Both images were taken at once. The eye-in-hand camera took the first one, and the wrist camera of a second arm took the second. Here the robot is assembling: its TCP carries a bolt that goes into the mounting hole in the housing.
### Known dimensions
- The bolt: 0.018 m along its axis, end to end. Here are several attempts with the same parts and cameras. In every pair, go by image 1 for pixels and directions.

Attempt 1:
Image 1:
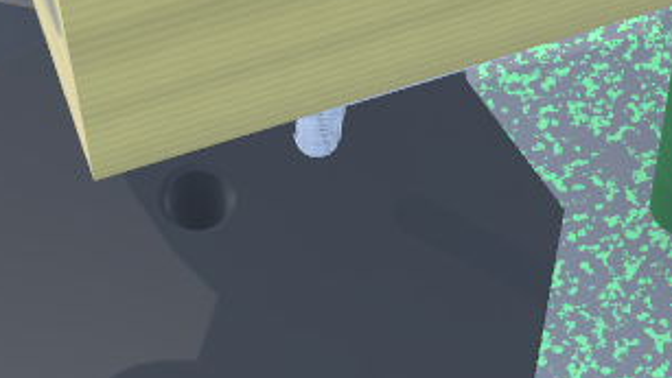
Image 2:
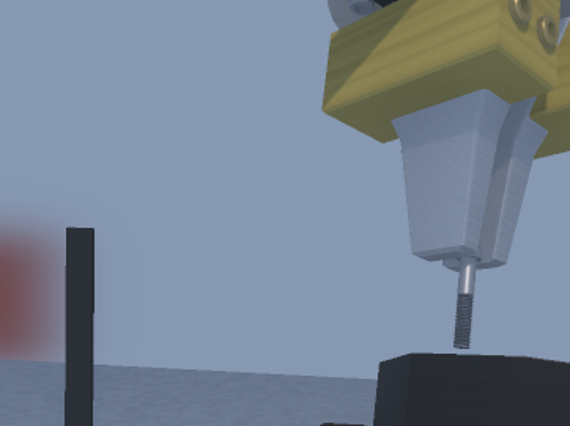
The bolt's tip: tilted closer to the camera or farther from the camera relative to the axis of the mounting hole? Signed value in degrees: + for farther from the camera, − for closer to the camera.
0
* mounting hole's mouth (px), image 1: (197, 197)
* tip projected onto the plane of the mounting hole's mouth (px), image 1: (313, 164)

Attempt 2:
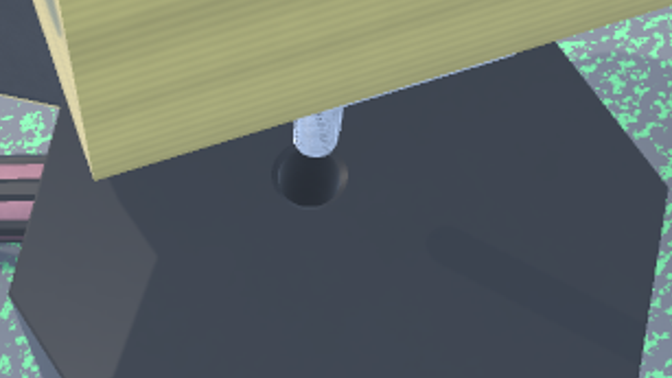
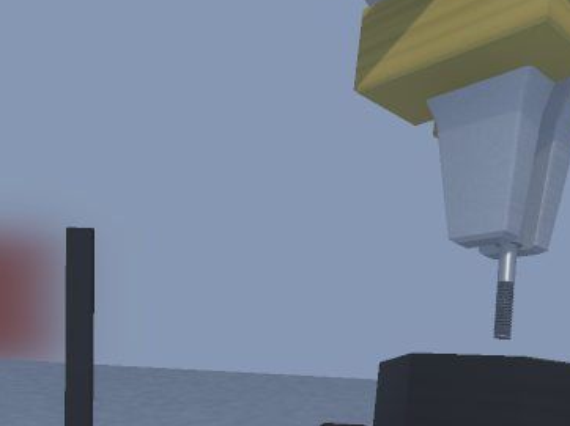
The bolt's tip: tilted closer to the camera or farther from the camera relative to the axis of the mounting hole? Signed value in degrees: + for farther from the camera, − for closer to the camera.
0
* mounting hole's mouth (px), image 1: (309, 175)
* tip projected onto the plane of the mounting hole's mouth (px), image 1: (309, 175)

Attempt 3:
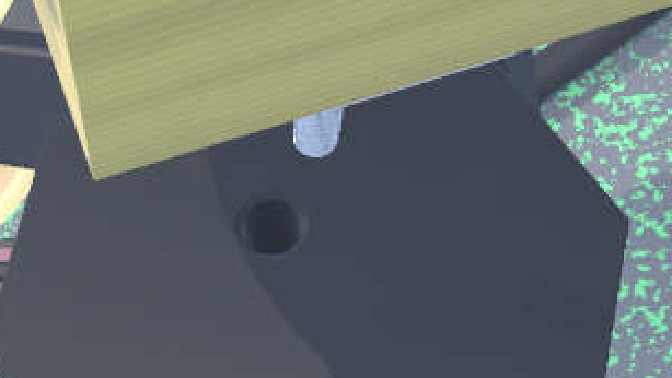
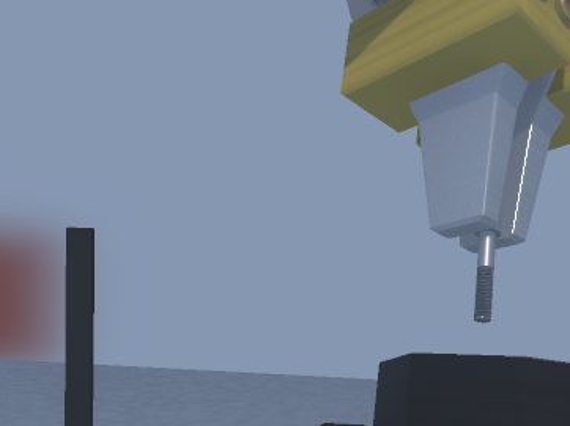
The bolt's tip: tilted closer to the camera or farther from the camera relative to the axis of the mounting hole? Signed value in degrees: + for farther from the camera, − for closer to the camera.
4
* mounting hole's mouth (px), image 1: (271, 224)
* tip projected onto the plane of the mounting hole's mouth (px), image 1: (318, 200)

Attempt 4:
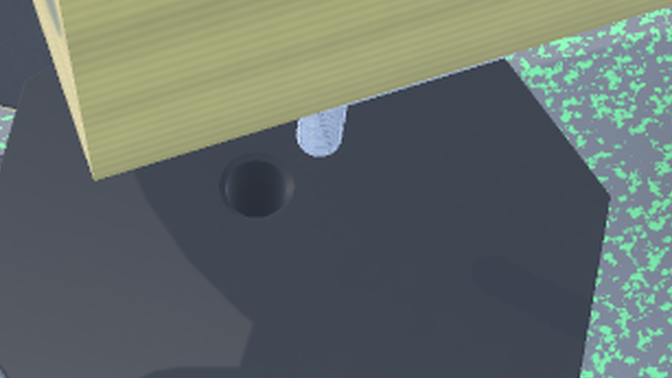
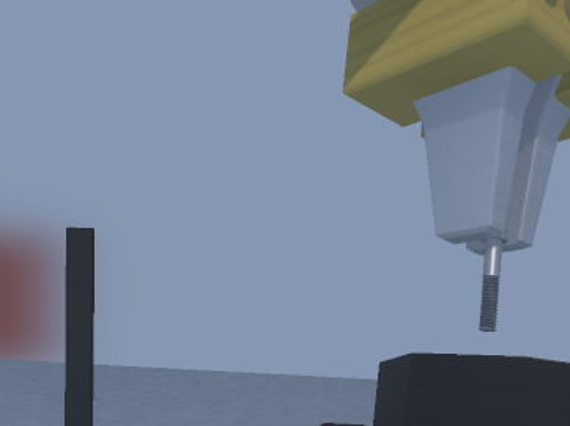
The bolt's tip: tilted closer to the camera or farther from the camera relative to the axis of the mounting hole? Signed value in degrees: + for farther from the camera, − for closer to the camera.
0
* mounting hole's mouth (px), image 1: (256, 186)
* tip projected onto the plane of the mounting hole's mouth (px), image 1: (313, 184)

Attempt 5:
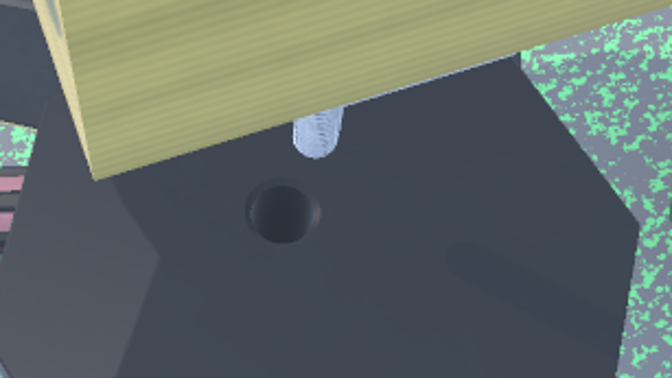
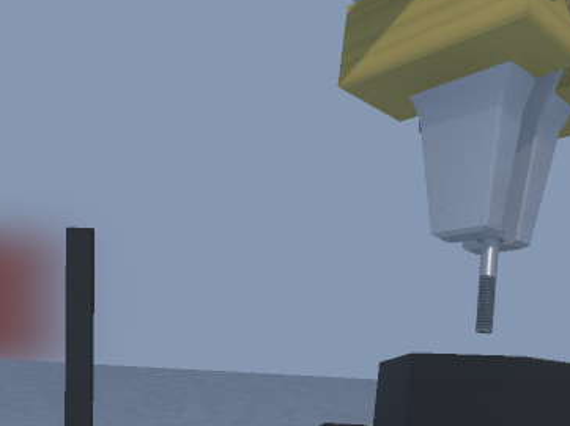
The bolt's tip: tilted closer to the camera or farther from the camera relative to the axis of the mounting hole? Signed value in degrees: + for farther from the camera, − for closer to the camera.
0
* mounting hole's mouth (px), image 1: (282, 211)
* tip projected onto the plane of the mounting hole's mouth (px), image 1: (308, 180)
